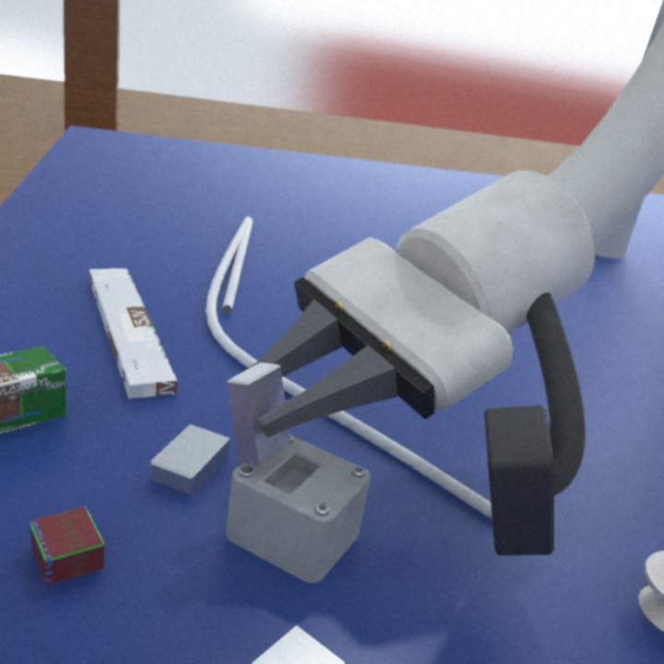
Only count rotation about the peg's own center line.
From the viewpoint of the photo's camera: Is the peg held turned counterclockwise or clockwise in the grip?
Counterclockwise

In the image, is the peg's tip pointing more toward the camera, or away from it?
Away

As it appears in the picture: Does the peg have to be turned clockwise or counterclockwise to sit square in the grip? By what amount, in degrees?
Clockwise, 22°

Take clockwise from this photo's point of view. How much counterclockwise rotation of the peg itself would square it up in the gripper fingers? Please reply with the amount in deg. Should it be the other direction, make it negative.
-22
